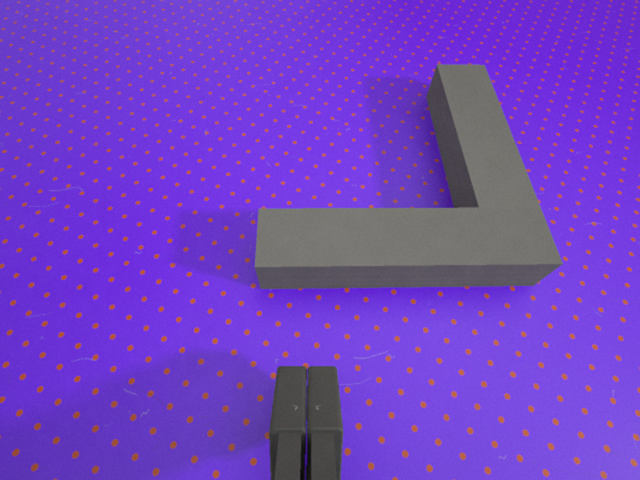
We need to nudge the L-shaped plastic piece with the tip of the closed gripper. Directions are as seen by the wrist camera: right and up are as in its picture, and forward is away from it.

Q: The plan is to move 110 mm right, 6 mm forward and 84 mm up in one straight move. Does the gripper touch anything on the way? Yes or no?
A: No

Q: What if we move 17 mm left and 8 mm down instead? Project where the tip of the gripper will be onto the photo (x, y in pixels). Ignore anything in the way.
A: (257, 415)
